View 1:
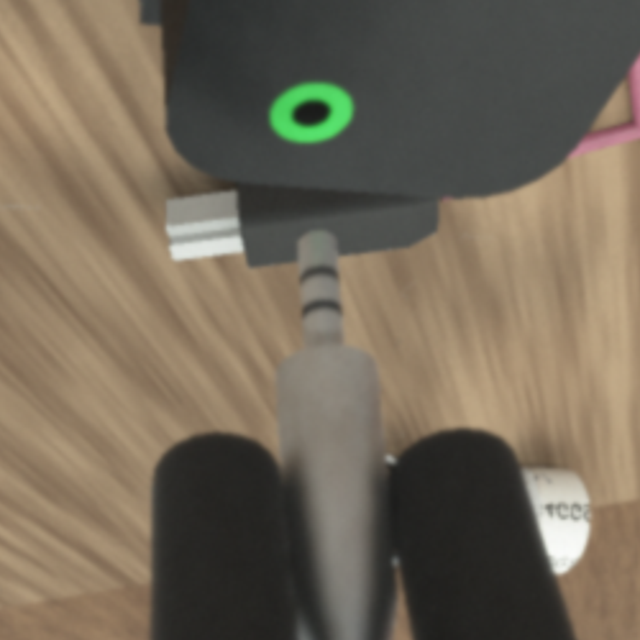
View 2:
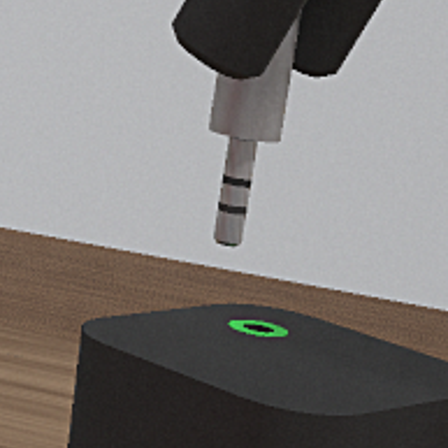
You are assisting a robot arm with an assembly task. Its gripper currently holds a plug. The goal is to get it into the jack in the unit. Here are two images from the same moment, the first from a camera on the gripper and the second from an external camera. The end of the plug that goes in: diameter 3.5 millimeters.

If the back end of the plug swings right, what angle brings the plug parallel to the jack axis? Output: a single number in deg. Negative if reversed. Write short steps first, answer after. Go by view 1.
Tip at (316, 238)
30 mm back along its center line: (338, 543)
If it were straight, that would be at (347, 546)
The difference has a component of 8.4 px left
At about 12.44 px/mm, that's 8.4 / 12.44 = 0.7 mm
Its back end leans asin(0.7 / 30) = 1° that way, so its tip points right
Answer: 1
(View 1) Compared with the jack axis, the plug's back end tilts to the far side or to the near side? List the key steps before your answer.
Tip at (316, 238)
30 mm back along its center line: (338, 543)
If it were straight, that would be at (347, 546)
The difference has a component of 3.8 px to the near side
At about 4.5 px/mm, that's 3.8 / 4.5 = 0.8 mm
Its back end leans asin(0.8 / 30) = 2° that way, so its tip points to the far side
Answer: near side
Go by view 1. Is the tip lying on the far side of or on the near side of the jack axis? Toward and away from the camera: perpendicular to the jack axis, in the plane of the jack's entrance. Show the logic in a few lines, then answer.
View 1: tip at (316, 238), jack at (311, 113)
View 2: tip at (226, 244), jack at (258, 328)
Let g be the gap along the axis, d the offset away from view 1's camera, and s the offset to the right in view 1
s ≈ -0.6 mm
In view 1 it looks 10.7 mm out along the axis: 0.76 g + 0.66 d = 10.7
In view 2 it looks -5.0 mm across the axis (right is positive): -0.95 d - 0.31 s = -5.0
Solving: g = 9.3 mm, d = 5.5 mm
Answer: far side
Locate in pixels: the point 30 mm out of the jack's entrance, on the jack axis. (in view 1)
(341, 412)
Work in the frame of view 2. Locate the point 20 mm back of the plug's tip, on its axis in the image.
(251, 87)
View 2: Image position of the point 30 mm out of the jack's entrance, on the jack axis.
(288, 89)
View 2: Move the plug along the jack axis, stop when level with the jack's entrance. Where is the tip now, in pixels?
(217, 317)
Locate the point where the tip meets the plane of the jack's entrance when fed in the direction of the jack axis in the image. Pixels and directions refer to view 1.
(308, 154)
